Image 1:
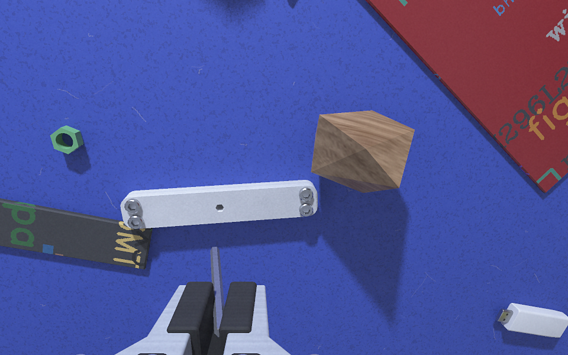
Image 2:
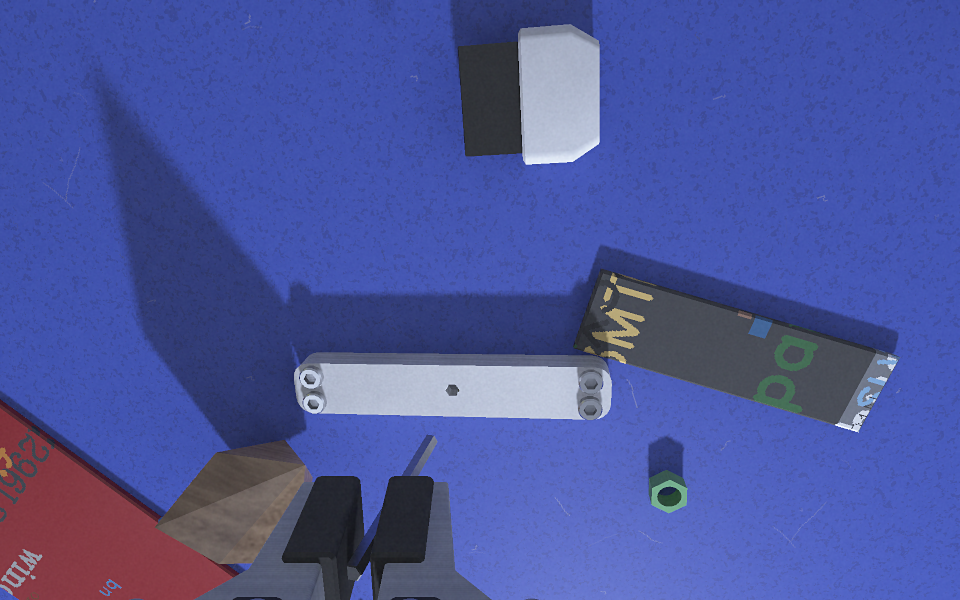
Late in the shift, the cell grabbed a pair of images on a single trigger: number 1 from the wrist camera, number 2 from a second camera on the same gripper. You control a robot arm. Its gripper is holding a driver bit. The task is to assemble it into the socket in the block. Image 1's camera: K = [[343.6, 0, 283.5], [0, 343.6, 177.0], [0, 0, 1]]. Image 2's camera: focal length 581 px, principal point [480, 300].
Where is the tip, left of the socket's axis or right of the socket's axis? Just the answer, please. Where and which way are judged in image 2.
left
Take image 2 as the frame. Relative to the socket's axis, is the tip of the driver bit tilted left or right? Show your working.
Tip at [430, 440]
30 mm back along its center line: [378, 529]
If it were straight, that would be at [398, 534]
The difference has a component of 21.2 px left
At about 5.86 px/mm, that's 21.2 / 5.86 = 3.6 mm
Its back end leans asin(3.6 / 30) = 7° that way, so its tip points right
=> right
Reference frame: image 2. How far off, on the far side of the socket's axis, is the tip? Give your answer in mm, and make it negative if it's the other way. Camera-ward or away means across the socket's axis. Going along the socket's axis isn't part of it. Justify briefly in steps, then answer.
Image 2: tip at [430, 440], socket at [452, 390]
Image 1: tip at [214, 249], socket at [219, 208]
Let g be the gap along the axis, d the offset away from image 2's camera, and s the offset to the right in image 2
s ≈ -1.1 mm
In image 2 it looks 11.7 mm out along the axis: 0.47 g + 0.88 d + 0.01 s = 11.7
In image 1 it looks 15.3 mm out along the axis: 0.42 g - 0.91 d - 0.08 s = 15.3
Solving: g = 30.2 mm, d = -2.8 mm
=> -2.8
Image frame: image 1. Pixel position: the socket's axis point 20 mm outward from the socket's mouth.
[216, 229]
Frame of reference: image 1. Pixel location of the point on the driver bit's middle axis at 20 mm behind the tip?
[217, 283]
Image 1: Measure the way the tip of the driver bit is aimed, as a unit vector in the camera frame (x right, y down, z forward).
[-0.22, -0.34, 0.91]
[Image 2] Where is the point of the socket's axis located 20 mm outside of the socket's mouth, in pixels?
[440, 428]
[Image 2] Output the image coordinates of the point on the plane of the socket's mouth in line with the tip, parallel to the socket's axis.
[451, 380]
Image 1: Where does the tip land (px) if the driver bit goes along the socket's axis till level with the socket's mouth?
[220, 214]
